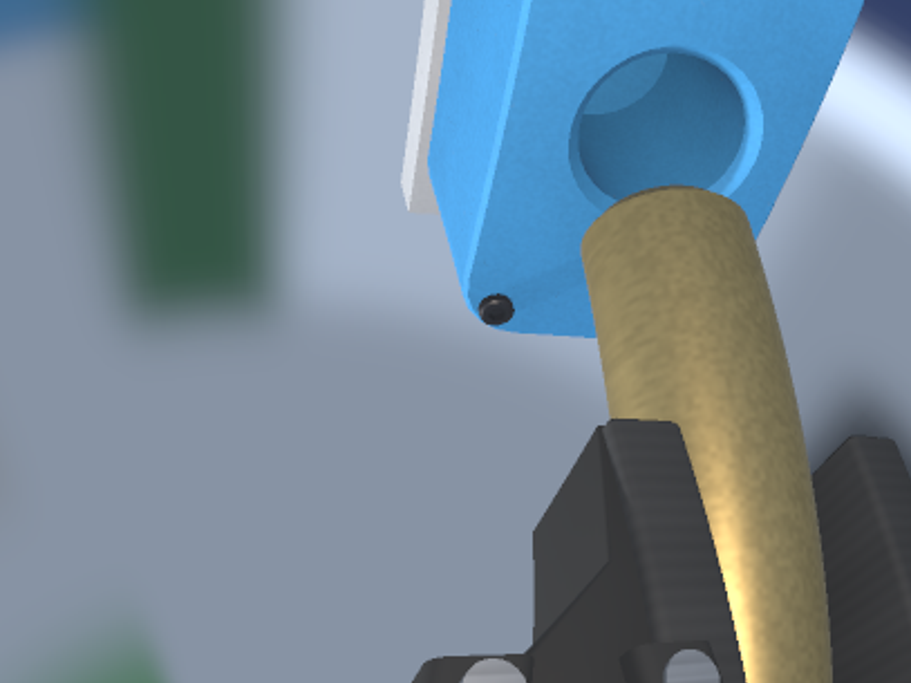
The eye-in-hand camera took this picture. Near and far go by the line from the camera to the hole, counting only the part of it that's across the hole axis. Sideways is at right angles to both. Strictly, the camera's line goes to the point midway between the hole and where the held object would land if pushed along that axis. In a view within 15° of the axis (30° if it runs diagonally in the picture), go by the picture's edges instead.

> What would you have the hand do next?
Tilt the gripped rod's rear end 14° to the right and 13° toward the viewer, pivoting on its tip. Shift the gripped rod 6.8 mm to the right and 3.5 mm toward the viewer. Then slide it straight in.
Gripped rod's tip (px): (662, 227)
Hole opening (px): (669, 141)
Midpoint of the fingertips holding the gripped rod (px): (718, 488)
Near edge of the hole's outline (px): (625, 75)
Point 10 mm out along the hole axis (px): (701, 187)
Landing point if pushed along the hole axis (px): (638, 186)
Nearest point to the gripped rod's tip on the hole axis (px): (697, 180)
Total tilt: 19°
